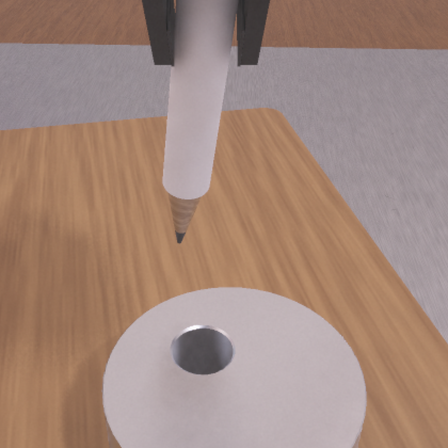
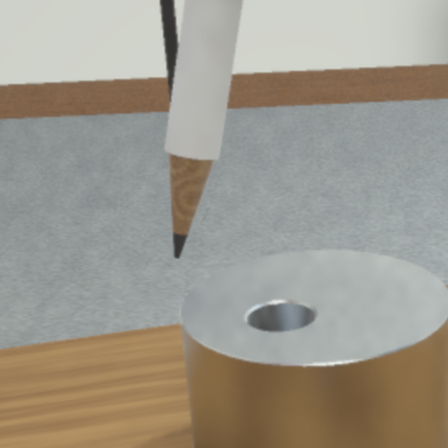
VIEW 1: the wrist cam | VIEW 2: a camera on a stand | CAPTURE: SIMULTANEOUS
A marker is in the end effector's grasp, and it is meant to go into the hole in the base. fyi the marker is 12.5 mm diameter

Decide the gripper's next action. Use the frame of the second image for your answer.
Swing the marker's rear end 13.3° to the left and 5.2° toward the viewer, pivoting on its leading end. Move the marker 23.8 mm to the right and 5.1 mm away from the viewer. Then guide it straight in.
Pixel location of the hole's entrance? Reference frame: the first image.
(202, 348)
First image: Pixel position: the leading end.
(179, 242)
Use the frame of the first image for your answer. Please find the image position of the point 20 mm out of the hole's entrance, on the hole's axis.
(202, 295)
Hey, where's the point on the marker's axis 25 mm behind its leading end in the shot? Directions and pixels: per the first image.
(186, 182)
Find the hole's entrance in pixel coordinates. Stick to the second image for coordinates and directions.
(280, 315)
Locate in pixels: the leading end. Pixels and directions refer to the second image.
(176, 257)
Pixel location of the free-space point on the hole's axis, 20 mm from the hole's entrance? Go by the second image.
(276, 240)
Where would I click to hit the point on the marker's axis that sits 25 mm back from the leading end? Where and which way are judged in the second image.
(191, 153)
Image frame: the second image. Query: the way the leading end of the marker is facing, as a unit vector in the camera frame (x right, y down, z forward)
[-0.17, 0.95, 0.27]
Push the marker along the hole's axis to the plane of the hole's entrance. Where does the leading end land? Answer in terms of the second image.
(184, 333)
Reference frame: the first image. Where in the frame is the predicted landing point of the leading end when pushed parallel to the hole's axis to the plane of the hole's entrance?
(180, 292)
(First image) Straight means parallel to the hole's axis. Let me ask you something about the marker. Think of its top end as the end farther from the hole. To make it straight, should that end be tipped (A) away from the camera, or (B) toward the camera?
A
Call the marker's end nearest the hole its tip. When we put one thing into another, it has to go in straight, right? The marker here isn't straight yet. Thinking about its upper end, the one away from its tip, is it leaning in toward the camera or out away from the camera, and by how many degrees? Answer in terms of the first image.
In toward the camera, 13.2 degrees.
